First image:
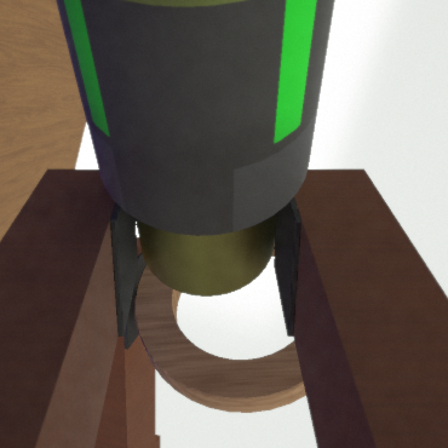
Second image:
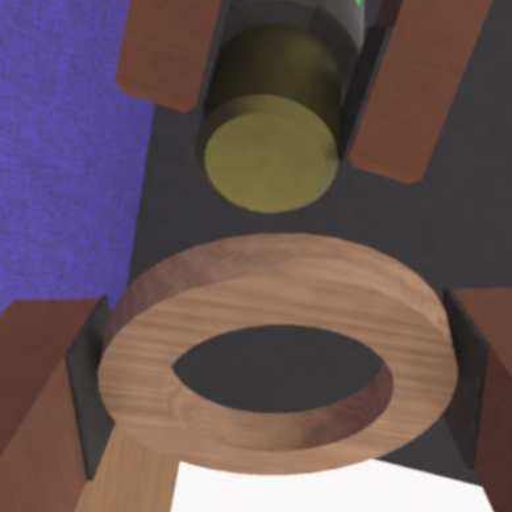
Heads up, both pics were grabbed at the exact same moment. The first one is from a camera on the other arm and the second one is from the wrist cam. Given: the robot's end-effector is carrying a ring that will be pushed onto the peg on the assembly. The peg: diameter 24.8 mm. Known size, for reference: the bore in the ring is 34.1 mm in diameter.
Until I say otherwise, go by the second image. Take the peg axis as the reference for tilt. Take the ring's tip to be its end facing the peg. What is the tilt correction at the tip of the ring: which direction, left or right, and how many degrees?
Right, 5.9°

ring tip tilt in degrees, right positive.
-5.9

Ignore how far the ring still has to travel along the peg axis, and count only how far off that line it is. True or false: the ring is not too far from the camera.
False

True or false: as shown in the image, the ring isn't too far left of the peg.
True

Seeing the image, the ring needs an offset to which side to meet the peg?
The left

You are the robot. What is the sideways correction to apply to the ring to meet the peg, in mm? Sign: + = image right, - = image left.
-6 mm
